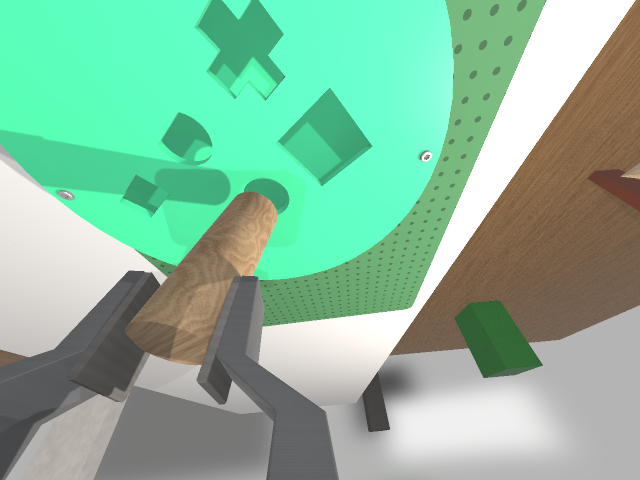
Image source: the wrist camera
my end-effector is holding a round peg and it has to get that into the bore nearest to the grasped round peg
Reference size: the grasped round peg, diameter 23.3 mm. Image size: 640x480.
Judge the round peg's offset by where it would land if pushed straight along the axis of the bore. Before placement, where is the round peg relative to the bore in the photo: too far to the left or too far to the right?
It's too far to the left.
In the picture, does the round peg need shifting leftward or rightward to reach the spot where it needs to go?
It needs shifting rightward.
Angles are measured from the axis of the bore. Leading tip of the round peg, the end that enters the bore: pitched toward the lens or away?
Away
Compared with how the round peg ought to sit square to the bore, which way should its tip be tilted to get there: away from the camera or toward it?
Toward it
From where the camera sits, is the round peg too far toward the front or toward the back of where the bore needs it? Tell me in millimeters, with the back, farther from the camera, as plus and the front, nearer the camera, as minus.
-4.3 mm
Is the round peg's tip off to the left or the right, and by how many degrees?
The right, 12°
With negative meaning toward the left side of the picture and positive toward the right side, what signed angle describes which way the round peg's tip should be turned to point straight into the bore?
-12°
